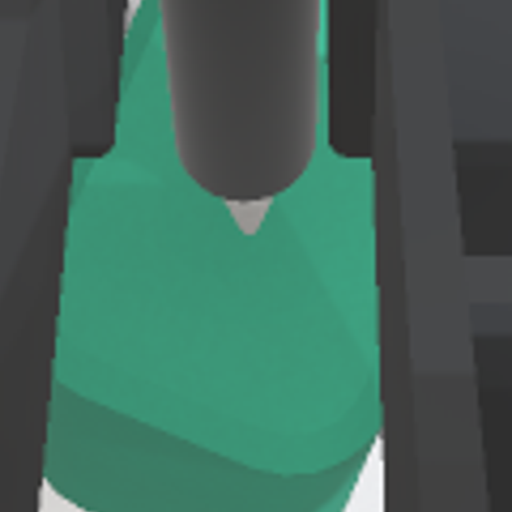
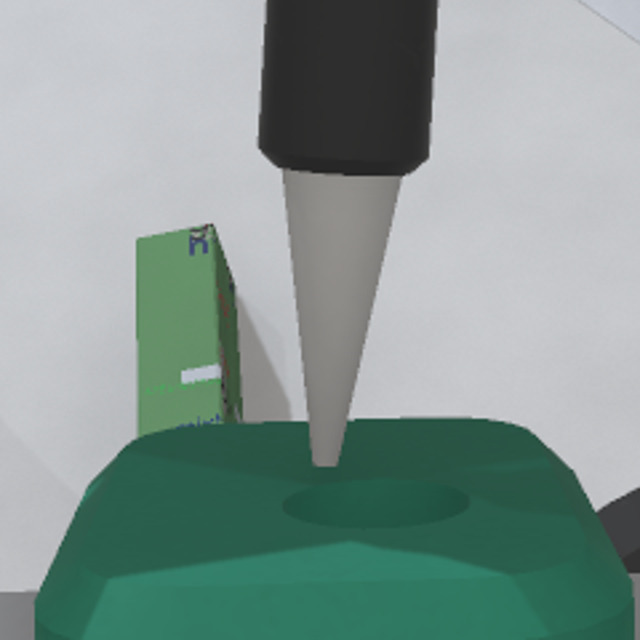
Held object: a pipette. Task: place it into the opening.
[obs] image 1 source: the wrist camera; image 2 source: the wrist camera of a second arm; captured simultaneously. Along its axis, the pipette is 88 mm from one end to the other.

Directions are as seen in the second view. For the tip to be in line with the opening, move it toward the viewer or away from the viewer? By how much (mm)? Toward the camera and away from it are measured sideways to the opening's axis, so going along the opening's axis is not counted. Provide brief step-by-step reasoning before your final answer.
The second view: tip at (325, 464), opening at (376, 502)
The first view: tip at (249, 225), opening at (250, 128)
Let g be the gap along the axis, d the offset away from the second view's camera, and s the offset to the right in the second view
s ≈ -2.9 mm
In the second view it looks 2.3 mm out along the axis: 0.97 g + 0.25 d = 2.3
In the first view it looks -7.4 mm out along the axis: 0.36 g - 0.91 d + 0.2 s = -7.4
Solving: g = 0.4 mm, d = 7.7 mm
So: Toward, 7.7 mm

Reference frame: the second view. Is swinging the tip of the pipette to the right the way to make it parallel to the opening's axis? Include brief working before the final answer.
Tip at (325, 464)
20 mm back along its center line: (344, 133)
If it were straight, that would be at (316, 132)
The difference has a component of 28.1 px to the right
At about 16.55 px/mm, that's 28.1 / 16.55 = 1.7 mm
Its back end leans asin(1.7 / 20) = 5° that way, so its tip points to the left
So: Yes

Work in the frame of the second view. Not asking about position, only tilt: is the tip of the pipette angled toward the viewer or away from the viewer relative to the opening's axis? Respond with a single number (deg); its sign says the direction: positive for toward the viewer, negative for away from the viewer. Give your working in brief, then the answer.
If it were straight, the pipette would be seen about 77° from end-on
It's seen about 76° from end-on
Its back end leans 77 - 76 = 1° toward the viewer, so its tip points away from the viewer
So: -1
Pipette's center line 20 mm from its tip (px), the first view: (245, 126)
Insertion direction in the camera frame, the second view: [0.03, 1.00, -0.01]
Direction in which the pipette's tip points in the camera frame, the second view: [-0.06, 1.00, -0.01]
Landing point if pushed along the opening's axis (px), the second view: (325, 471)
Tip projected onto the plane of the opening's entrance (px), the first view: (249, 227)

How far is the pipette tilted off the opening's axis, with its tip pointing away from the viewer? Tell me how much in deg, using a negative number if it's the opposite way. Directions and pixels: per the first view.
-1
